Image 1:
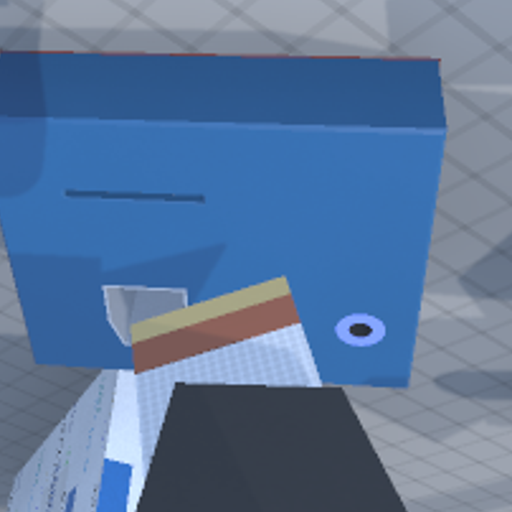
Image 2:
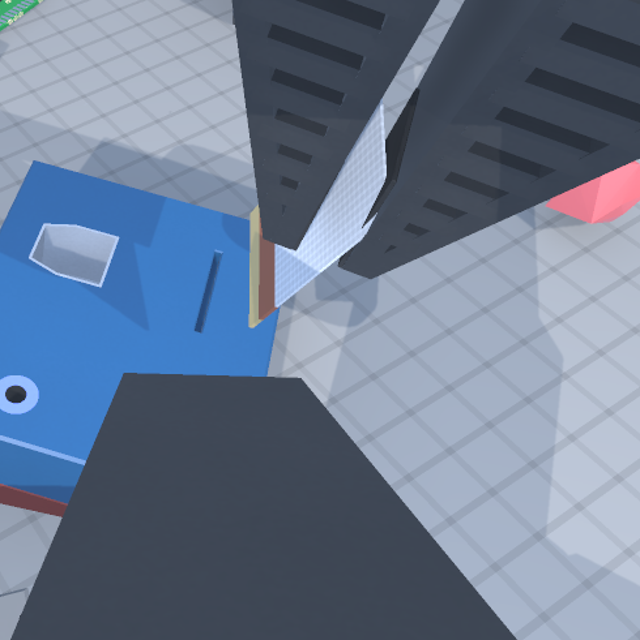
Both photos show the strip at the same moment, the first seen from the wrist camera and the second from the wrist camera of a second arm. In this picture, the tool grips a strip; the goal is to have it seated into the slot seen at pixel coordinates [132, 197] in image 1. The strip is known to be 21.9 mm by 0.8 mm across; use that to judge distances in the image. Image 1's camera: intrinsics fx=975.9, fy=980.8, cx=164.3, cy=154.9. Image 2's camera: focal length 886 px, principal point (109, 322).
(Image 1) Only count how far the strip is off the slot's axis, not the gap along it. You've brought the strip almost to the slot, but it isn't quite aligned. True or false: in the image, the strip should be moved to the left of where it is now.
True
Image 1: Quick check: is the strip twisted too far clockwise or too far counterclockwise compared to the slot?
counterclockwise
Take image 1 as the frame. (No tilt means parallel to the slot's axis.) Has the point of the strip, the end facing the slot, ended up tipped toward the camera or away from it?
Away from it
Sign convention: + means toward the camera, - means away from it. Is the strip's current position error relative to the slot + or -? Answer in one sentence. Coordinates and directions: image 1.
The error is +.
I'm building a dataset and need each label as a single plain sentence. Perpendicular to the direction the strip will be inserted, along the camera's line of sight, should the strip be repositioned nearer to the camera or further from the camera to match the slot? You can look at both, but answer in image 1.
It should be repositioned further from the camera.
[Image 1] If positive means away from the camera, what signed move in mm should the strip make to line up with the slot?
+7.9 mm
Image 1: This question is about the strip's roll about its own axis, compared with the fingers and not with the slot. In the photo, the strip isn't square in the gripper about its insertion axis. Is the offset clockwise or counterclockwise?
Counterclockwise
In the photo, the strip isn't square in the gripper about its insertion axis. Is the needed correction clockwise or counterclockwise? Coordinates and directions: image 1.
Clockwise
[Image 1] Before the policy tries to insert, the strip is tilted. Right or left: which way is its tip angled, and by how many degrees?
Left, 11 degrees
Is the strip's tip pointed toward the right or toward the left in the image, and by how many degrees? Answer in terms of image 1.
Toward the left, 11°
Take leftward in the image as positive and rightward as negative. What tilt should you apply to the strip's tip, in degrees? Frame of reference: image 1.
-11°
